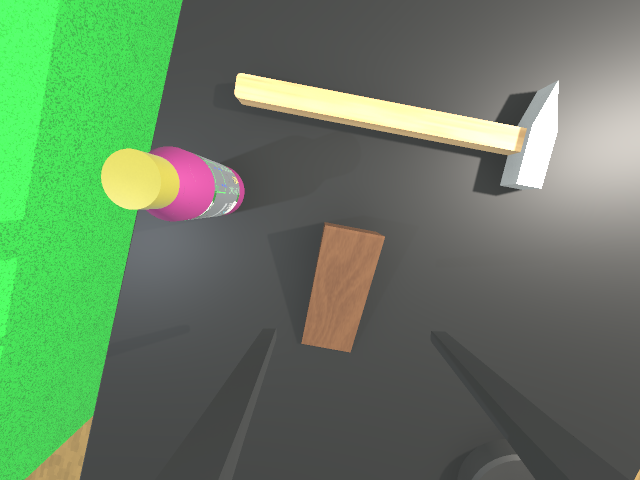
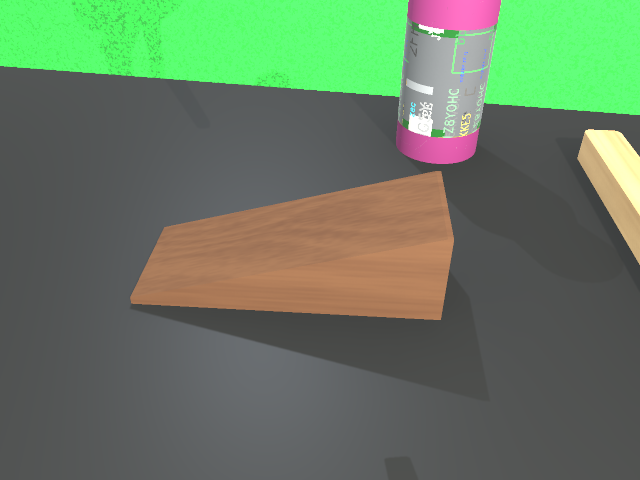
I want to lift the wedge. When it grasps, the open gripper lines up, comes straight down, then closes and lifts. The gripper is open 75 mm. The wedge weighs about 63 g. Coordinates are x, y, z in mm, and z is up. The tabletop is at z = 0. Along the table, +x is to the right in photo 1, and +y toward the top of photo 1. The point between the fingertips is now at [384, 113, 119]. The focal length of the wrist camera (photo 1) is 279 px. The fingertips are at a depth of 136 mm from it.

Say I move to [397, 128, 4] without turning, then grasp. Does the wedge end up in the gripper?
Yes.

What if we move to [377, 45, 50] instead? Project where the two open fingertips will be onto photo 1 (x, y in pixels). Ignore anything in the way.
[282, 376] and [381, 377]

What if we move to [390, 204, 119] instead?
[284, 139] and [453, 142]

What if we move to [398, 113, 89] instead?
[306, 310] and [433, 312]

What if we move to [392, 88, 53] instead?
[302, 324] and [404, 326]

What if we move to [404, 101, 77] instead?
[317, 320] and [434, 322]

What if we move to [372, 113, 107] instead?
[255, 322] and [398, 325]

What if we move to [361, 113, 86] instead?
[246, 307] and [370, 309]

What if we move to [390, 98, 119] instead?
[288, 361] and [440, 364]
